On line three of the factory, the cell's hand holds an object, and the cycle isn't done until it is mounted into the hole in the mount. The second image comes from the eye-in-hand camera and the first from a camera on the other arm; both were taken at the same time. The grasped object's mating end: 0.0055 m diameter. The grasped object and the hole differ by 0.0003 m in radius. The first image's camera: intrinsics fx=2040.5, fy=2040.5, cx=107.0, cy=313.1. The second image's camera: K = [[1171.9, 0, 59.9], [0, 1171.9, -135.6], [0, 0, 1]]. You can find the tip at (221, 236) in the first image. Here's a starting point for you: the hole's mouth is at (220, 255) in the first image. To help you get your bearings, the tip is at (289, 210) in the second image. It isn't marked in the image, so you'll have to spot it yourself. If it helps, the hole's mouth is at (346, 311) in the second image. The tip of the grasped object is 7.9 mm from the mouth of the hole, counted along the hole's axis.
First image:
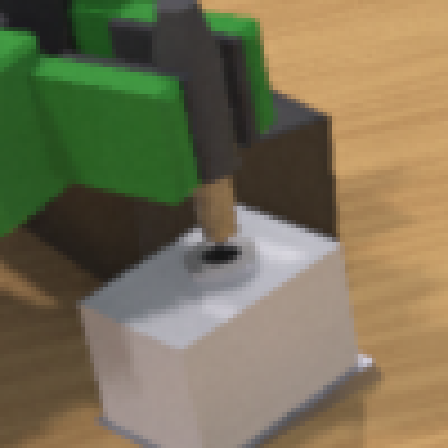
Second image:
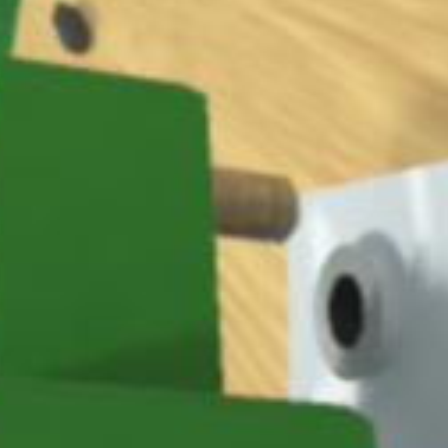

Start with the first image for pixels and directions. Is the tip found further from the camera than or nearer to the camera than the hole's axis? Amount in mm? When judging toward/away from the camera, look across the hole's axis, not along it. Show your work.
The first image: tip at (221, 236), hole at (220, 255)
The second image: tip at (289, 210), hole at (346, 311)
Let g be the gap along the axis, d the offset away from the first image's camera, and s the offset to the right in the first image
s ≈ 0.6 mm
In the first image it looks 2.6 mm out along the axis: 0.86 g + 0.51 d = 2.6
In the second image it looks -7.3 mm across the axis (down is positive): 0.83 d - 0.56 s = -7.3
Solving: g = 8.0 mm, d = -8.4 mm
Final answer: 8.4 mm nearer
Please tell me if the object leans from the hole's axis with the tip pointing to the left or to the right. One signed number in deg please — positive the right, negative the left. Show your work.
Tip at (221, 236)
30 mm back along its center line: (183, 44)
If it were straight, that would be at (183, 44)
The difference has a component of 0.0 px to the left
At about 7.55 px/mm, that's 0.0 / 7.55 = 0.0 mm
Its back end leans asin(0.0 / 30) = 0° that way
Final answer: 0
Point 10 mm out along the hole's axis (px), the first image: (209, 196)
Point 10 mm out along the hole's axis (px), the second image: (239, 299)
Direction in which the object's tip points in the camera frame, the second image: [0.95, 0.19, 0.26]
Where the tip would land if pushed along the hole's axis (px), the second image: (373, 221)
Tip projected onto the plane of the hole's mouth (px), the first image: (230, 283)
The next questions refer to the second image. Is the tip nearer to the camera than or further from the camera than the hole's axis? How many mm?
3.8 mm nearer
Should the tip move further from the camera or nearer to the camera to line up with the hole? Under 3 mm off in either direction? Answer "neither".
Further
